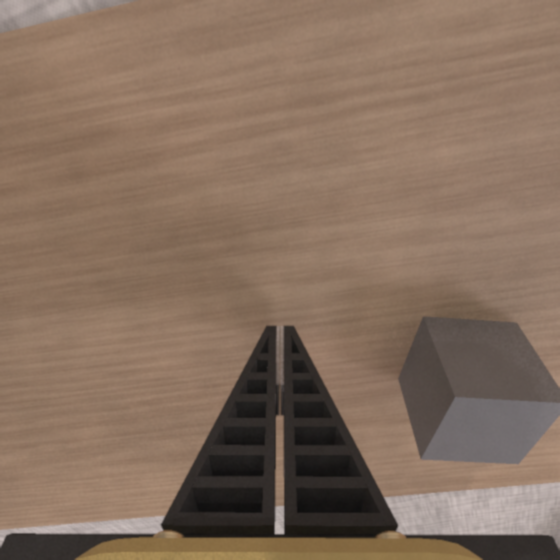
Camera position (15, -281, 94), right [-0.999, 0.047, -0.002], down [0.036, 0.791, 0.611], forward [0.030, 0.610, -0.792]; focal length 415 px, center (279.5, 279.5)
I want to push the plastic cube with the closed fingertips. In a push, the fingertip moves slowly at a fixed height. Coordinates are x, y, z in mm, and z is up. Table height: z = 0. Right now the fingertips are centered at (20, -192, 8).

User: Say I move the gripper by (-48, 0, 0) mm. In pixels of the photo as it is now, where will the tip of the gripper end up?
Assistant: (445, 335)

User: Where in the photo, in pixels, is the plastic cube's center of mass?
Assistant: (470, 389)

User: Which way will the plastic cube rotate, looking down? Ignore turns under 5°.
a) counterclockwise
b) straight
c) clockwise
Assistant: c

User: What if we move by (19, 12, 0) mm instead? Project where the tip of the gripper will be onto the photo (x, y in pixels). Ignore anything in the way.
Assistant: (222, 371)

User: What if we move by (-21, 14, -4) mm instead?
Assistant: (346, 361)

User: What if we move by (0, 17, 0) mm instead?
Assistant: (282, 379)

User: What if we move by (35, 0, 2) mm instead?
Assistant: (162, 351)
